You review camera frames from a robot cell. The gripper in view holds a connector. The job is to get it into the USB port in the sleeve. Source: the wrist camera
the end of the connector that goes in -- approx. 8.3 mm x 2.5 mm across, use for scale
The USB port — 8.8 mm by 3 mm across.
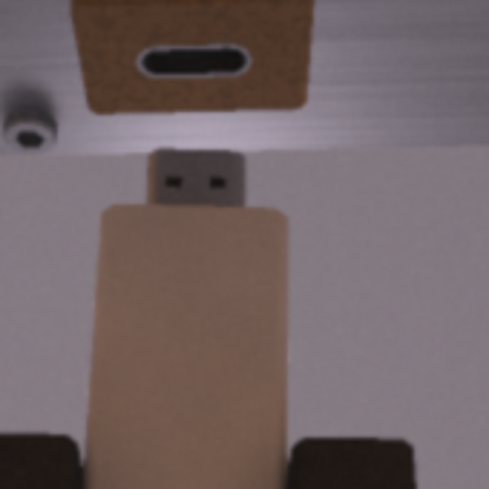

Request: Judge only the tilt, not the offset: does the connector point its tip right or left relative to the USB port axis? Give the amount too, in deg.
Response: right, 1 degree
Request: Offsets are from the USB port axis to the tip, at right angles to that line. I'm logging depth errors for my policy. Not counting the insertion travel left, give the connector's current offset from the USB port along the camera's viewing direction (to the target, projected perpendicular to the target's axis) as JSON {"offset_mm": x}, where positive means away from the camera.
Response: {"offset_mm": 3.9}
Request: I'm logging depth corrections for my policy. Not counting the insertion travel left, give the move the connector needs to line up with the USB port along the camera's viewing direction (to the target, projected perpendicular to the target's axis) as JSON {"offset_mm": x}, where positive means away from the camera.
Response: {"offset_mm": -3.9}
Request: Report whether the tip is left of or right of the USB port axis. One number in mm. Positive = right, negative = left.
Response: 0.4
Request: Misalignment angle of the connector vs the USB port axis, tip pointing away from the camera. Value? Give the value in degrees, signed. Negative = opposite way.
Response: -4
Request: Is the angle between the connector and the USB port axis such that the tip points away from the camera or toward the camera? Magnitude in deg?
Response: toward, 4 degrees
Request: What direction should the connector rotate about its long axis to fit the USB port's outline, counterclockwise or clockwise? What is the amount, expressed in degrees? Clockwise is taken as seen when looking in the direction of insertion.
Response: counterclockwise, 3 degrees
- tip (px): [197, 156]
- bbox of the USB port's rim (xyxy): [141, 47, 246, 74]
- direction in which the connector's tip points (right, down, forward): [0.04, -0.95, 0.30]
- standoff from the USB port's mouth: 6.6 mm
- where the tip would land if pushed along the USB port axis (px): [198, 93]
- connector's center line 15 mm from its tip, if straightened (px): [194, 311]
